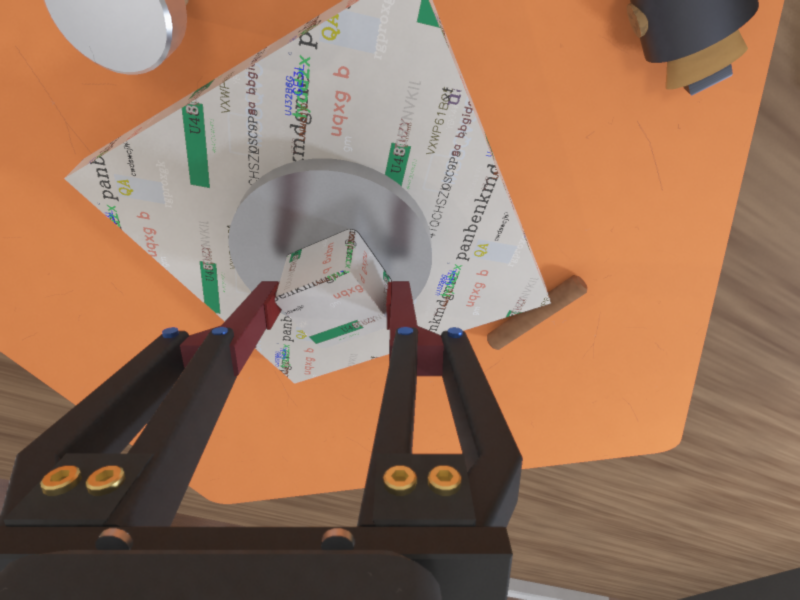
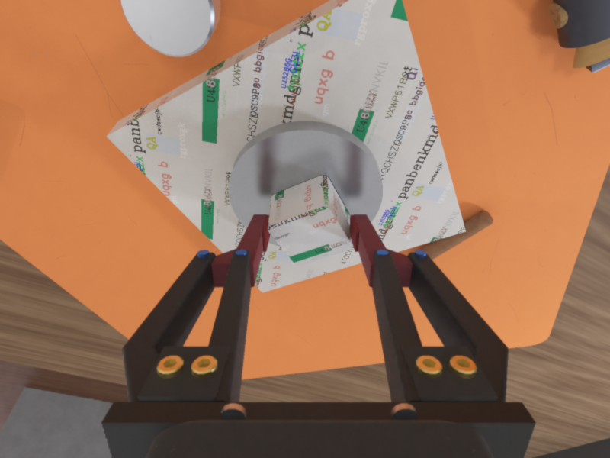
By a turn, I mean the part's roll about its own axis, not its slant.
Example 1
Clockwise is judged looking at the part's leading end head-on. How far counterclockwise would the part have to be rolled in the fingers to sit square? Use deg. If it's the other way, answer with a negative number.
27
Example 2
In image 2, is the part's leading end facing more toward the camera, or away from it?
away
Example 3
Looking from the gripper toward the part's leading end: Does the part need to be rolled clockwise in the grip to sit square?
yes
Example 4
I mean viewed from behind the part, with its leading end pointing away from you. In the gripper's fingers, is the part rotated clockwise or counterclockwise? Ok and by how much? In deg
counterclockwise, 27°
